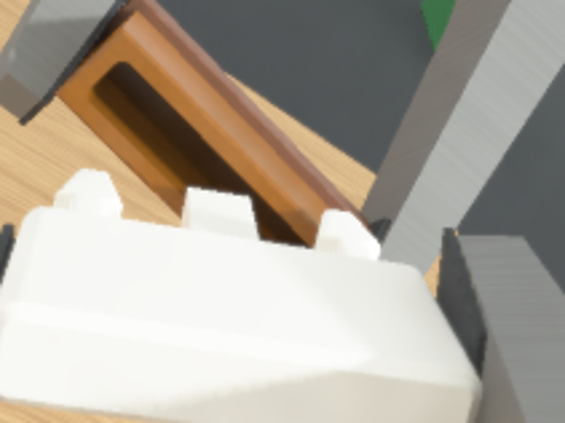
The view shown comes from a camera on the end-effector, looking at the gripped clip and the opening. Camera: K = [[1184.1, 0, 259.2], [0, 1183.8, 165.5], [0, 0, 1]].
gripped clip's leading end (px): [214, 212]
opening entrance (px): [215, 189]
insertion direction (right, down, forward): [-0.02, -0.23, 0.97]
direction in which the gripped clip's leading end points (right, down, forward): [-0.08, -0.29, 0.95]
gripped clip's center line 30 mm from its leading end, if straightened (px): [207, 318]
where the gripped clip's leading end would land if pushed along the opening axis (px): [214, 209]

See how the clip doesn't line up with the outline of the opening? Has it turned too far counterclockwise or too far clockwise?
counterclockwise

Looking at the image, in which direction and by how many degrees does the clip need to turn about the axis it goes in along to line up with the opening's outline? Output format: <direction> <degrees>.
clockwise 35.3

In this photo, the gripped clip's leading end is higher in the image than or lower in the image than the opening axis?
lower

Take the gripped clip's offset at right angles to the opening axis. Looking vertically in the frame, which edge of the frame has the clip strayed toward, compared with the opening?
The bottom edge

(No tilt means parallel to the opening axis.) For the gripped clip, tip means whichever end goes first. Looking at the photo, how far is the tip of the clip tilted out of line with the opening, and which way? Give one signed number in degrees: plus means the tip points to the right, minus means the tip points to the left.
-3.4°

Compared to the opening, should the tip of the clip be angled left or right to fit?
Right.

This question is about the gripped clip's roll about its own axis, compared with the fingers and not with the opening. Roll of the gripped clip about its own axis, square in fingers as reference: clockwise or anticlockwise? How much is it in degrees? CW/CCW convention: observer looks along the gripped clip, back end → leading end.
clockwise, 10.4°

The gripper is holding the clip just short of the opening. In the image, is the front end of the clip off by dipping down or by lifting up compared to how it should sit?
up
